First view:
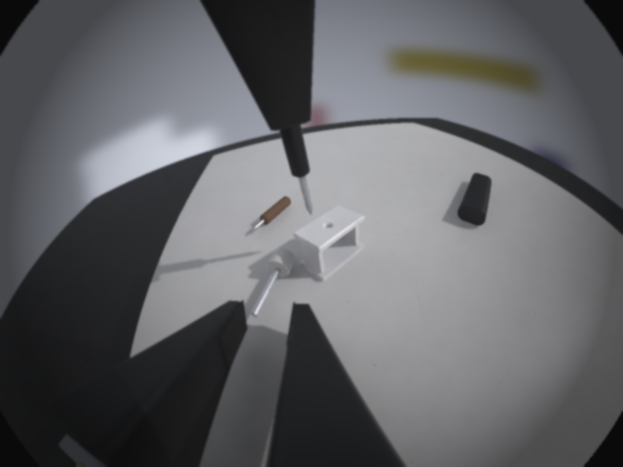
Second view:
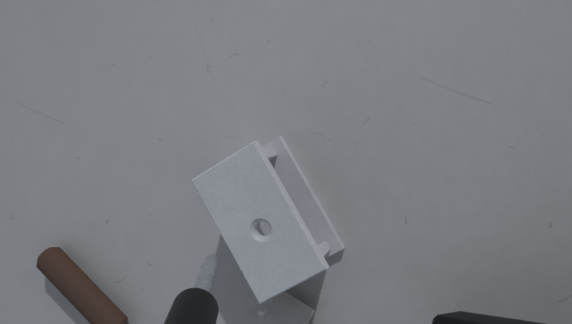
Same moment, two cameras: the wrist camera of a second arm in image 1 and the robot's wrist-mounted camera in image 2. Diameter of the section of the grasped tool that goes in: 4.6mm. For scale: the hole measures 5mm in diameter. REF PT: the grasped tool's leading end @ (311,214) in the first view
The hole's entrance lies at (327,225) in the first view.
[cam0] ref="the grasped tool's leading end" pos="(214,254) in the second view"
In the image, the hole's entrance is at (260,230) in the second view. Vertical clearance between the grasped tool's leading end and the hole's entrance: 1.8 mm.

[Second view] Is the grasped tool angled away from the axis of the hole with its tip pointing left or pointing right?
Left
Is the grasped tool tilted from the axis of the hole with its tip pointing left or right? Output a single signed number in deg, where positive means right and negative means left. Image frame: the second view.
-16
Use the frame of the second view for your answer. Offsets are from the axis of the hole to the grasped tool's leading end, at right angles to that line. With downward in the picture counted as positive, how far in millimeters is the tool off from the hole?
+7.8 mm
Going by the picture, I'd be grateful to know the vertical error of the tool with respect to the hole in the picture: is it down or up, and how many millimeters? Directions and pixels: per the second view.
Down, 7.8 mm
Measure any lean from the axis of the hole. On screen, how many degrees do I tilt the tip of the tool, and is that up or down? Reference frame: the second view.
5°, down
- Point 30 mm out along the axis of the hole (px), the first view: (323,181)
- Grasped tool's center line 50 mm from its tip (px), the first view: (296,152)
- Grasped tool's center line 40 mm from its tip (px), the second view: (193,314)
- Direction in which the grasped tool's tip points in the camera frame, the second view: [0.00, -0.18, 0.98]
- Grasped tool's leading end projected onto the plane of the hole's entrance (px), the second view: (216,252)
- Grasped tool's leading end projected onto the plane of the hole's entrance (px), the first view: (311,217)
